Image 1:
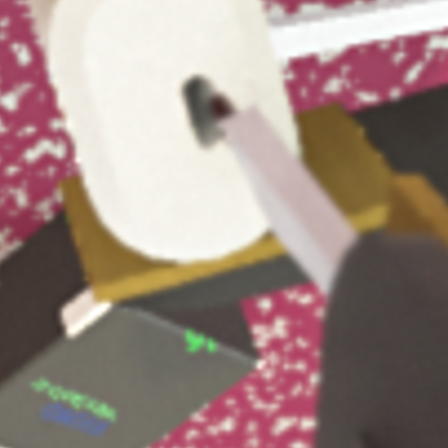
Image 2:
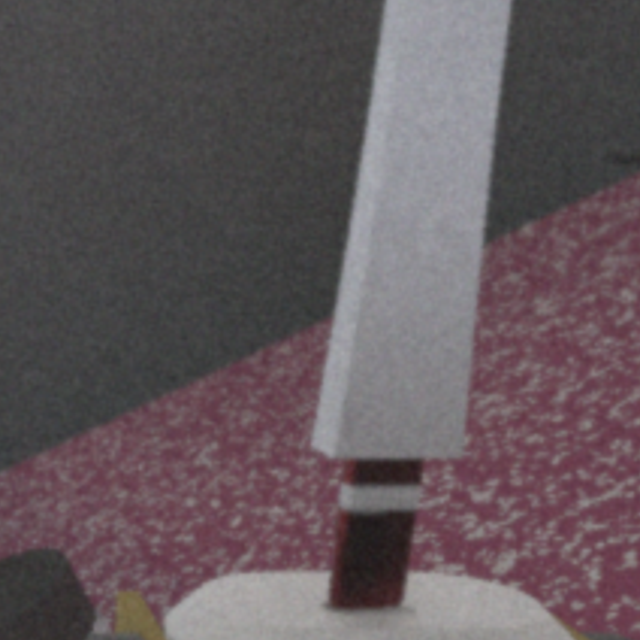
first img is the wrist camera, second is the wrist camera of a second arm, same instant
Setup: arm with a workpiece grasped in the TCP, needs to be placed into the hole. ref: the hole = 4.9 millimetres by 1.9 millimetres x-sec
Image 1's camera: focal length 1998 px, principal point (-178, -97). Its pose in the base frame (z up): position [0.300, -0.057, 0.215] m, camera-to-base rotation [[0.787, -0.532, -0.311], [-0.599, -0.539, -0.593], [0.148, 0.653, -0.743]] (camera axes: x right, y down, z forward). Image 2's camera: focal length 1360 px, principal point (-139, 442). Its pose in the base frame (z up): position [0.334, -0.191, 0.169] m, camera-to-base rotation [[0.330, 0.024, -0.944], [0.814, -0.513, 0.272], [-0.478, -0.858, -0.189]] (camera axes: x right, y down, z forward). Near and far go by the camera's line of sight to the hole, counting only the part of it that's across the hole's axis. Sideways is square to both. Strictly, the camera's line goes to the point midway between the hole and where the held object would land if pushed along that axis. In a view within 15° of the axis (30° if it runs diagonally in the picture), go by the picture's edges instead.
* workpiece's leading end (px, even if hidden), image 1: (226, 120)
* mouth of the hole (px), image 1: (203, 112)
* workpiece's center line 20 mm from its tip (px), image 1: (317, 235)
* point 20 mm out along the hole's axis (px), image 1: (274, 241)
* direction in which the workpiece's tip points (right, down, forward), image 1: [-0.04, -0.20, 0.98]
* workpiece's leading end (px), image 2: (364, 605)
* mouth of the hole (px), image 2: (370, 607)
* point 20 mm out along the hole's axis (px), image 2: (400, 237)
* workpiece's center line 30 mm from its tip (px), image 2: (445, 20)
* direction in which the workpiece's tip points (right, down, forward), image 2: [-0.03, 0.97, 0.26]
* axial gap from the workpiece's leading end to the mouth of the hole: 0.5 mm
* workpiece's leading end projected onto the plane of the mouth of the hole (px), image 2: (364, 614)
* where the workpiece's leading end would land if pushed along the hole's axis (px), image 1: (225, 118)
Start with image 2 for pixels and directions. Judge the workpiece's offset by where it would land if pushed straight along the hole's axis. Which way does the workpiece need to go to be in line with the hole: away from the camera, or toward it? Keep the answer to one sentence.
It needs to go away from the camera.
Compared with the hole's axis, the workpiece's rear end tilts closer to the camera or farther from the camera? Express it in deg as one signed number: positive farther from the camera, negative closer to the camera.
-2.1
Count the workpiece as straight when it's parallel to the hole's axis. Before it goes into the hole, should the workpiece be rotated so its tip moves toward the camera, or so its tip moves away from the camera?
It should be rotated so its tip moves toward the camera.
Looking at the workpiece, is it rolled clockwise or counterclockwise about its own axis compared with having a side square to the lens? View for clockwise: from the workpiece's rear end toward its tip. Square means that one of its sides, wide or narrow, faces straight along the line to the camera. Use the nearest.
counterclockwise
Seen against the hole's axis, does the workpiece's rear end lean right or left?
right
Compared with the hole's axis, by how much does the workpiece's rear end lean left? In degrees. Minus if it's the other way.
-2.9
